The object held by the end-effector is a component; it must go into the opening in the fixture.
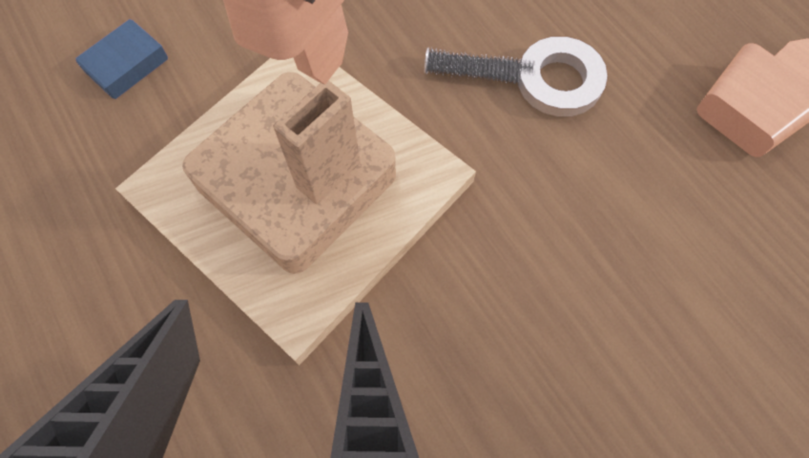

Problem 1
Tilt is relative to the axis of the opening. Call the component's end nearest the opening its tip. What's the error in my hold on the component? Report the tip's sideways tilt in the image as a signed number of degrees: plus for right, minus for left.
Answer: 4°
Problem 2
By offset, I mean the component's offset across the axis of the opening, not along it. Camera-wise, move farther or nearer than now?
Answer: Nearer
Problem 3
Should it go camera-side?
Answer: Yes.
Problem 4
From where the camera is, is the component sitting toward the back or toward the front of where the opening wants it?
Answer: back
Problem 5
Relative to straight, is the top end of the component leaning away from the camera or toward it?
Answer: It leans 6 degrees away from the camera.
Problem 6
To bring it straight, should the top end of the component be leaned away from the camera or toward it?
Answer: Lean it 6 degrees toward the camera.
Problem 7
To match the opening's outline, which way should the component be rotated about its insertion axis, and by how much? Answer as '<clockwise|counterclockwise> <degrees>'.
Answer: clockwise 12
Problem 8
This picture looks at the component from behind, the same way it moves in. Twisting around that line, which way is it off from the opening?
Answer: Counterclockwise.
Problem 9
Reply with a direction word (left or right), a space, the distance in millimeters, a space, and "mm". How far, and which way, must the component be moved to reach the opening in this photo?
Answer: left 5 mm
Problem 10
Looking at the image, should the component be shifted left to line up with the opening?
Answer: Yes
